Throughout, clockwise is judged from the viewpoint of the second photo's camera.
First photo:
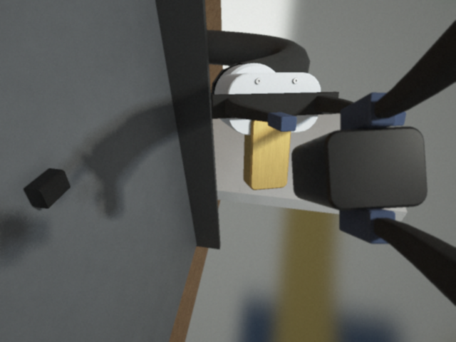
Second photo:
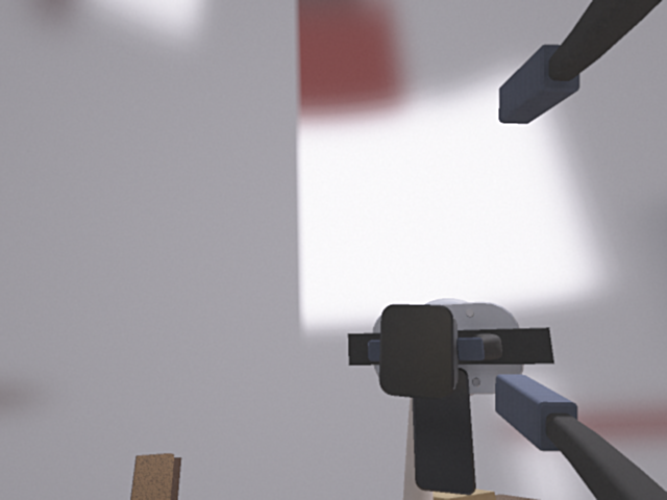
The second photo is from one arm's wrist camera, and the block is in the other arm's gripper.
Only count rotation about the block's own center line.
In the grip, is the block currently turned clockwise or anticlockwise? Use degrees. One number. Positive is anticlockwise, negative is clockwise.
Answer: -4

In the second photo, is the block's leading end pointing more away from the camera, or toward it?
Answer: toward
